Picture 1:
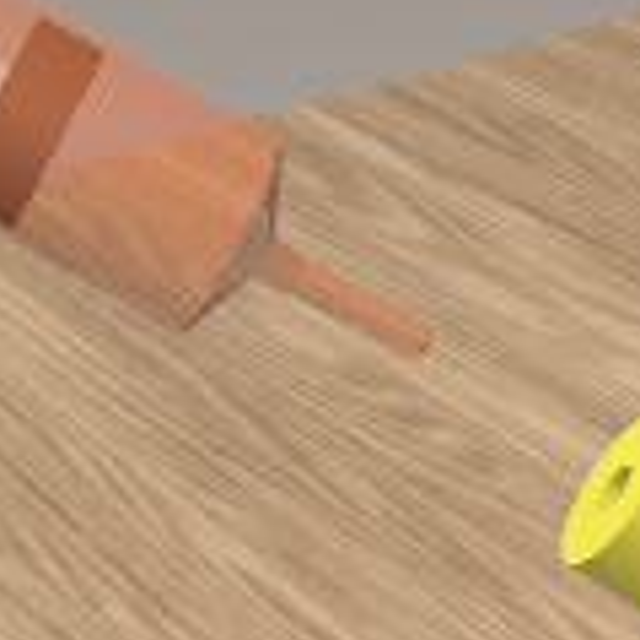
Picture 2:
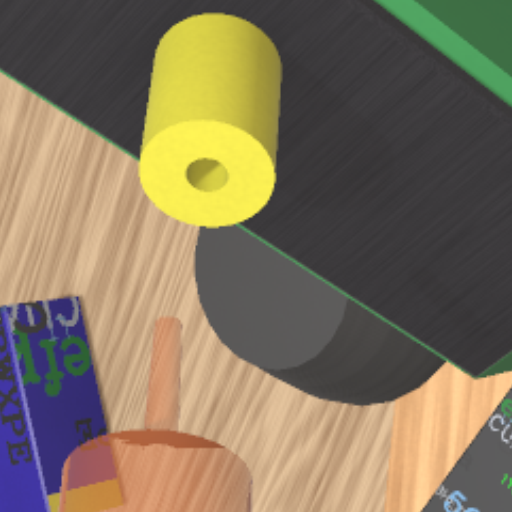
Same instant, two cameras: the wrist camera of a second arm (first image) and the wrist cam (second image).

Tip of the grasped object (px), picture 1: [425, 345]
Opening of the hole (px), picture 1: [614, 488]
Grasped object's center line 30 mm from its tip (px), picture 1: [115, 172]
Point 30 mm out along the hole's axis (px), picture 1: [330, 301]
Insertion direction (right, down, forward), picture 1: [0.81, 0.49, 0.32]
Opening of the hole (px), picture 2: [207, 175]
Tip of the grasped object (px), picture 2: [168, 324]
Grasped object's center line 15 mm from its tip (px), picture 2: [160, 447]
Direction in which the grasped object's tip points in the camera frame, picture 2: [0.00, -0.86, 0.51]
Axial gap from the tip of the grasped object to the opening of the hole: 19.9 mm
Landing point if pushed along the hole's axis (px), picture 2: [183, 199]
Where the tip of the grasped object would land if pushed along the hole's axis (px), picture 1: [608, 467]
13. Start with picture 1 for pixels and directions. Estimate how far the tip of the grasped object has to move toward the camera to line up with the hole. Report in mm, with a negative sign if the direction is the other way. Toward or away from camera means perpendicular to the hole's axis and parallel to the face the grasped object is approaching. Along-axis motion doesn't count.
4.3
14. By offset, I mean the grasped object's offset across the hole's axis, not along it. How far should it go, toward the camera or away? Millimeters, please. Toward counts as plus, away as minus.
+4.3 mm
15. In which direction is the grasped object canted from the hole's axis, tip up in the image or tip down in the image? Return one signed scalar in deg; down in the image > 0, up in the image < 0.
-4.4
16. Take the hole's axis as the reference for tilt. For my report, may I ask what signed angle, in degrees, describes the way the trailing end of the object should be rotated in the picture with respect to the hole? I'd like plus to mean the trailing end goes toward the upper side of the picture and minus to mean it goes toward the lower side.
+4.4°
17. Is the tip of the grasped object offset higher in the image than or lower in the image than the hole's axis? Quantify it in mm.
Higher, 1.3 mm
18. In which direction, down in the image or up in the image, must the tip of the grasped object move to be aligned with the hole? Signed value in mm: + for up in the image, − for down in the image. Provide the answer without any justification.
-1.3
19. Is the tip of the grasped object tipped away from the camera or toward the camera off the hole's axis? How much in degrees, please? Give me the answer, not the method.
Toward, 8.6°
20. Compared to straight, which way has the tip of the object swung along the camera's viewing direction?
Toward the camera
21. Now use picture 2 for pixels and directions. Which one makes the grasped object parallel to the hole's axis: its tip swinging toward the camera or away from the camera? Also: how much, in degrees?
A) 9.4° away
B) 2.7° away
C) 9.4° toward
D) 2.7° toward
A
